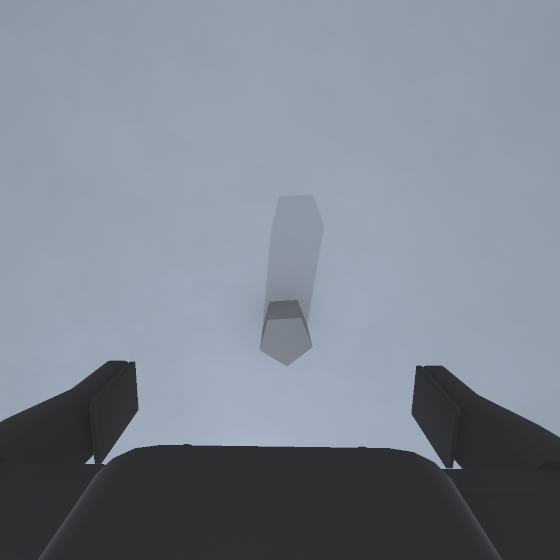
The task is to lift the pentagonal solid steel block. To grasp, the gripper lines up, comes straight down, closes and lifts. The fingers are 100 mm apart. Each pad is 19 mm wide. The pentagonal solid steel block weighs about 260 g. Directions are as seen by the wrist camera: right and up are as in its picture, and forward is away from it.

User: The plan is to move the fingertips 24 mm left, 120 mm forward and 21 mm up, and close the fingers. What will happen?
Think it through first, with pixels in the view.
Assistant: Open fingertips: (172, 304) and (314, 306)
Their height above the table: 18 mm
Way in: clear.
The fingers overlap it by 26 mm from their tips.
They meet a corner or a slope.
That's too steep for friction to hold.
Answer: It slips out as the fingers close.
